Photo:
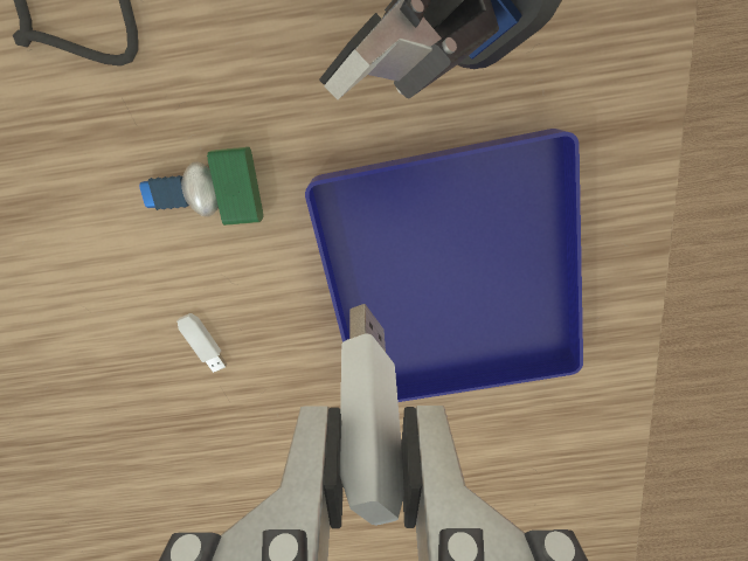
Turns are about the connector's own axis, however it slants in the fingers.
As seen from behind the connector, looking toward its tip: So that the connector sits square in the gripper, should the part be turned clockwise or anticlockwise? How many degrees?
26° clockwise

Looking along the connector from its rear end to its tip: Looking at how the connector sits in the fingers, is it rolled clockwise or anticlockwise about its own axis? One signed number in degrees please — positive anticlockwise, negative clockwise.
26
